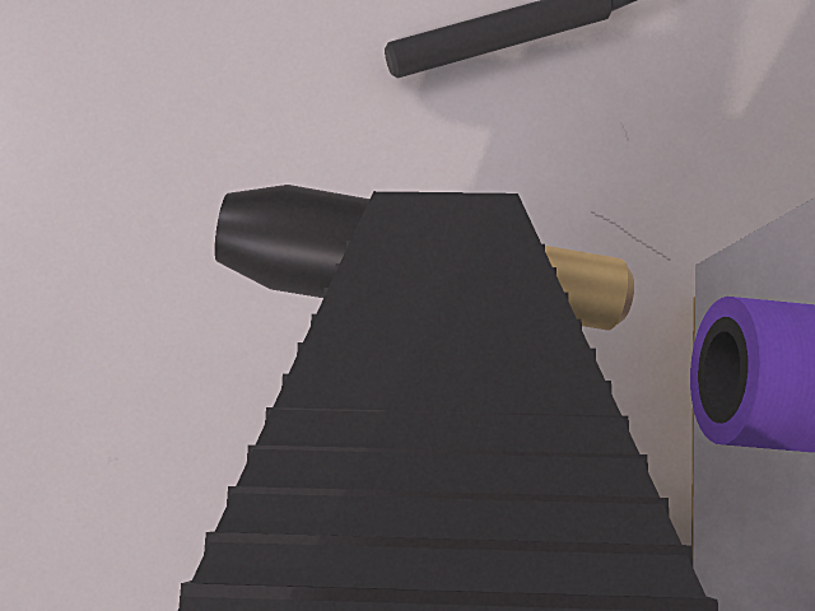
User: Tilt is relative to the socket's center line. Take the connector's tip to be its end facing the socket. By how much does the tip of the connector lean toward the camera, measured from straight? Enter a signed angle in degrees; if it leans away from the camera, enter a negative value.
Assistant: -2°

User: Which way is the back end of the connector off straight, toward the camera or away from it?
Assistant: Toward the camera, by 2°.

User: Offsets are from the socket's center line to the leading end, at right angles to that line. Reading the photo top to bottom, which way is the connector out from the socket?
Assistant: Toward the top

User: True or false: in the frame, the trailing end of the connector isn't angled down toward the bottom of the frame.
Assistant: True

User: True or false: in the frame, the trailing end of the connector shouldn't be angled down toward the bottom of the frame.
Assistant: False

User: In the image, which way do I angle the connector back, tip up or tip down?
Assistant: Tip up

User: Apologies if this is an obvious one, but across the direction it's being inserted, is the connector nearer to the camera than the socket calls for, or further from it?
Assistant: further

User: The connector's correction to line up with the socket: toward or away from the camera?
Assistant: Toward
